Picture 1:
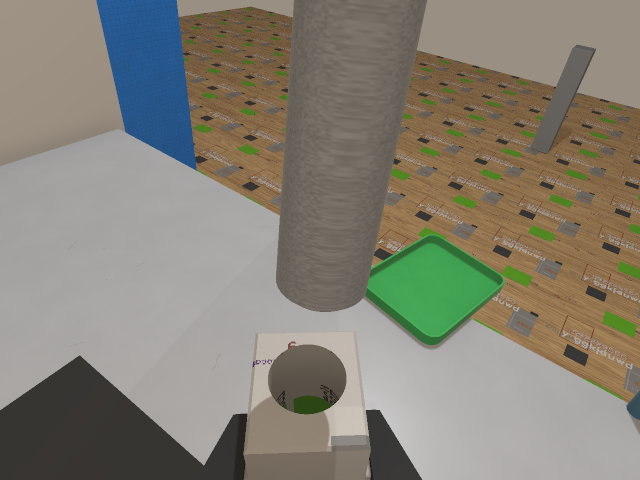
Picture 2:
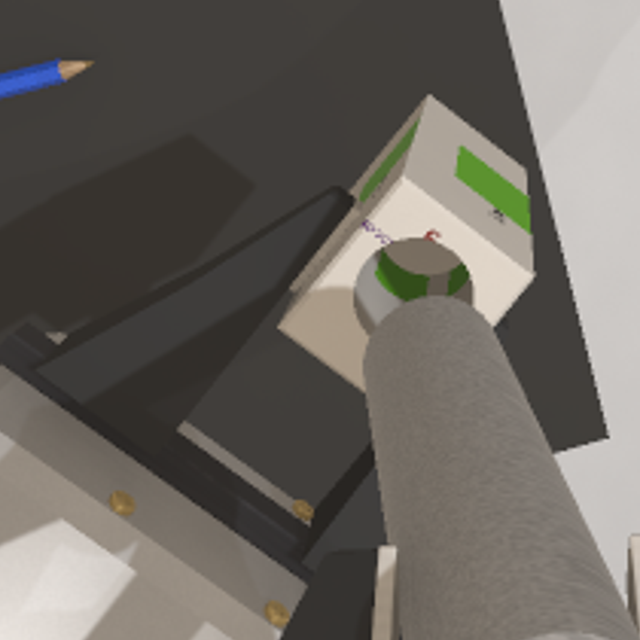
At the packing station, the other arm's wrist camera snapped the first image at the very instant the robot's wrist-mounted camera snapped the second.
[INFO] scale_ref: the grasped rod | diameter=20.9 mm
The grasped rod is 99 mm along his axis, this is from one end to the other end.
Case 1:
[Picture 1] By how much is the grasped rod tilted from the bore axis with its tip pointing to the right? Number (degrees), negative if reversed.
-5
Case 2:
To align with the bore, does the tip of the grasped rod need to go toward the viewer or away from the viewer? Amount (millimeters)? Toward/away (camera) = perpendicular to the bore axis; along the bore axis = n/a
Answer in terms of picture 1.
Toward, 3.5 mm
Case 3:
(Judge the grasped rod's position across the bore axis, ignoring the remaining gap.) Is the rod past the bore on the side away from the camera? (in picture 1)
Yes
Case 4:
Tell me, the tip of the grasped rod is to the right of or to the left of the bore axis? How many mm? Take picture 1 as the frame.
Right, 3.3 mm
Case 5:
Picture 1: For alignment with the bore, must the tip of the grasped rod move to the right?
No
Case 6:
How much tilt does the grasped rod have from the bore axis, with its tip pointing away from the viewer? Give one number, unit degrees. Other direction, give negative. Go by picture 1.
-7
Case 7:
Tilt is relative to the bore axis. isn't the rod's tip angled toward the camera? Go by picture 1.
yes
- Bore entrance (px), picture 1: [307, 376]
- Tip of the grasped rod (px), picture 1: [320, 287]
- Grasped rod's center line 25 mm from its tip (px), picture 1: [334, 189]
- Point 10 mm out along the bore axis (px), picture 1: [307, 354]
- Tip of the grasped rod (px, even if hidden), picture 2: [431, 359]
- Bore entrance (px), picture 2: [413, 296]
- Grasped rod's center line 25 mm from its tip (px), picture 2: [449, 420]
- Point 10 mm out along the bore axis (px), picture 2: [409, 315]
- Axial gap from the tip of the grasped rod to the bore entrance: 31.0 mm
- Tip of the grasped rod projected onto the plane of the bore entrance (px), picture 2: [440, 293]
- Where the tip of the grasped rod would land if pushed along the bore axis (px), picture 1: [319, 365]
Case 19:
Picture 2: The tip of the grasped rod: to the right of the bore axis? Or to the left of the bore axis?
Right
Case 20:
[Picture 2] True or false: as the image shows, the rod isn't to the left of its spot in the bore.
True
